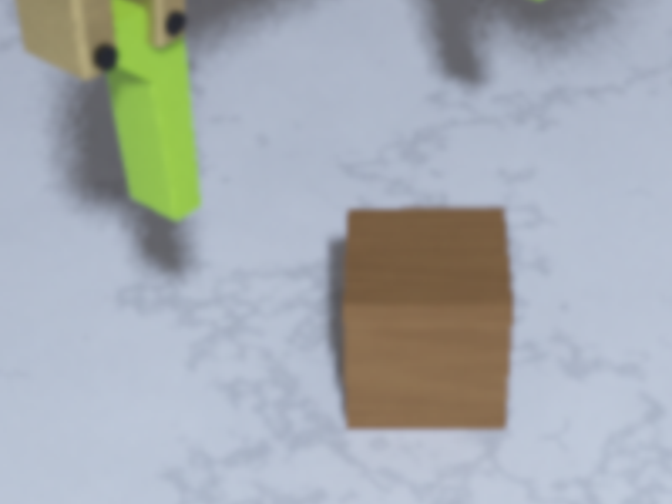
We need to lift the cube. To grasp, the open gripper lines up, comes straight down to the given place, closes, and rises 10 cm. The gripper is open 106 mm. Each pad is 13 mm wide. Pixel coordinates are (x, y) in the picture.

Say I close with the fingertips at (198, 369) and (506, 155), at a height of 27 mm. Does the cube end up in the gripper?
No
